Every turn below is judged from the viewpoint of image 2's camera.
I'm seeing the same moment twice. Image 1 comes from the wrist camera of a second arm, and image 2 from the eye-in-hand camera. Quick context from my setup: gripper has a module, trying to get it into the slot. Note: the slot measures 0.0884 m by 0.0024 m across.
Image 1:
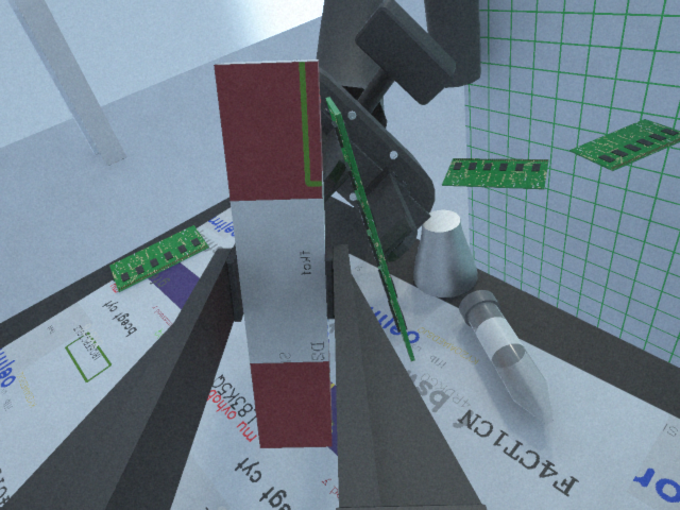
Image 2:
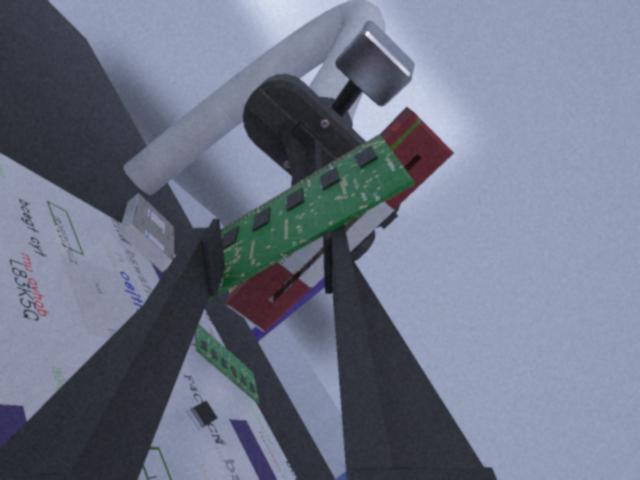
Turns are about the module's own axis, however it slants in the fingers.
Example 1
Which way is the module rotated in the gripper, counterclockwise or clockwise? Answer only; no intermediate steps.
counterclockwise
